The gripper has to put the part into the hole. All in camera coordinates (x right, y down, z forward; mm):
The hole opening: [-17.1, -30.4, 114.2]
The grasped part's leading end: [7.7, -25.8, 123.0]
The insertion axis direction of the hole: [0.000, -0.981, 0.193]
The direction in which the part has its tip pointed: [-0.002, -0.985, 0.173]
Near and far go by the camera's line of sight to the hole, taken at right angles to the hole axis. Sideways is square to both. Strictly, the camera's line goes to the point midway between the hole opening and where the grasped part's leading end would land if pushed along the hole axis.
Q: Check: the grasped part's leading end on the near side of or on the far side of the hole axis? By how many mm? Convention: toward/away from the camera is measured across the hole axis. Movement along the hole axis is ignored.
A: Far side, 8.5 mm

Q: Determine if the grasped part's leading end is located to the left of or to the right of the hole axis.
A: Right

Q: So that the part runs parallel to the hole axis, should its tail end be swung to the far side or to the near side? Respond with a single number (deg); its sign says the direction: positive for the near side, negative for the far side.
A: 1
